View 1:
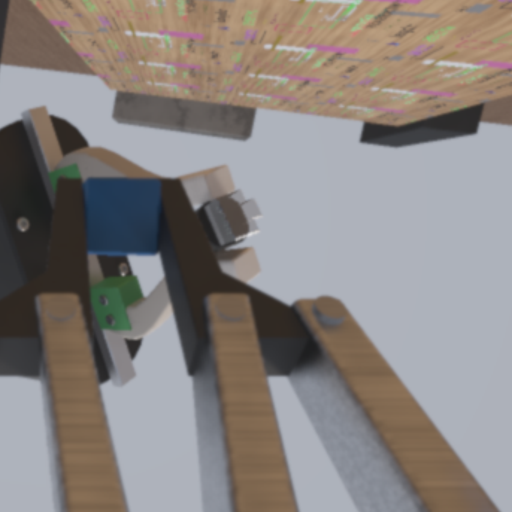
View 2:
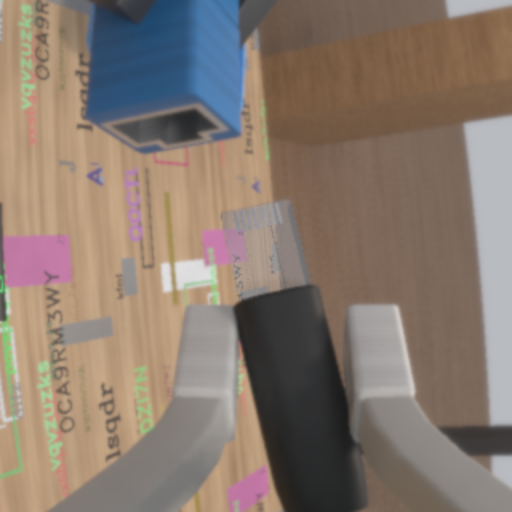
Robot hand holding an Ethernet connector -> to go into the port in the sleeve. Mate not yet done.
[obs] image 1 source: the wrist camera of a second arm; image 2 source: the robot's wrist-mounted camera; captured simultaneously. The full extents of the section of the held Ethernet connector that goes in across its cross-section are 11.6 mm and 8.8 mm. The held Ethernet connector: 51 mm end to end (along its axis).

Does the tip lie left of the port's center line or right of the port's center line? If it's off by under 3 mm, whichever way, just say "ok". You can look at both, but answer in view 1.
Right
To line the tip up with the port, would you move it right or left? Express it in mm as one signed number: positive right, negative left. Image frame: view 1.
-31.8
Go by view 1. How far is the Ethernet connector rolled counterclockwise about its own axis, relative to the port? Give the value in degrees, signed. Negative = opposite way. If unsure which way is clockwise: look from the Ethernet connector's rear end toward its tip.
-22
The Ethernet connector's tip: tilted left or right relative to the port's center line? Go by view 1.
Left
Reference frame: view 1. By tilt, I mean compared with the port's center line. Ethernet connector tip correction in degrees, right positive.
3
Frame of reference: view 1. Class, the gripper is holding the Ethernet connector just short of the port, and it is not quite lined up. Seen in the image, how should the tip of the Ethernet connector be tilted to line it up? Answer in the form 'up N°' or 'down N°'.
down 10°
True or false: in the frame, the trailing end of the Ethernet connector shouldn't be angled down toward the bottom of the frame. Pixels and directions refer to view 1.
True
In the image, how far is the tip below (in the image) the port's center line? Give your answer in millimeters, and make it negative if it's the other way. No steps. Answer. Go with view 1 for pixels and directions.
0.4
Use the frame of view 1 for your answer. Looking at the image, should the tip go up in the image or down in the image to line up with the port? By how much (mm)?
Up, 0.4 mm
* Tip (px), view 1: (238, 214)
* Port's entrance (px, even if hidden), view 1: (112, 213)
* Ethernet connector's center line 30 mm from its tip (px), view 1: (211, 228)
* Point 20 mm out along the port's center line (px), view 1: (106, 211)
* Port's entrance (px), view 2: (165, 126)
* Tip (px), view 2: (254, 210)
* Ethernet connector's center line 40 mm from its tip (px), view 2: (311, 447)
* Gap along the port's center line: 3.1 mm
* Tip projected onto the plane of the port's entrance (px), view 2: (254, 193)
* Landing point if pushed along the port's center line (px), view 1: (242, 214)
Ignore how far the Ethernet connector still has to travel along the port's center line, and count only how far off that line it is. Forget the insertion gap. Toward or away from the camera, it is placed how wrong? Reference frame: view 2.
Too far away from the camera
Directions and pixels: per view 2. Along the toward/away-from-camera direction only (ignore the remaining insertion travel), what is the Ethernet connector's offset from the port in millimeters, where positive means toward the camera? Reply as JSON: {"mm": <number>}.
{"mm": -29.1}
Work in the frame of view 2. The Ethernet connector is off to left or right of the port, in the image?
Right
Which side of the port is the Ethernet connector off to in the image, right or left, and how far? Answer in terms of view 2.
Right, 12.8 mm
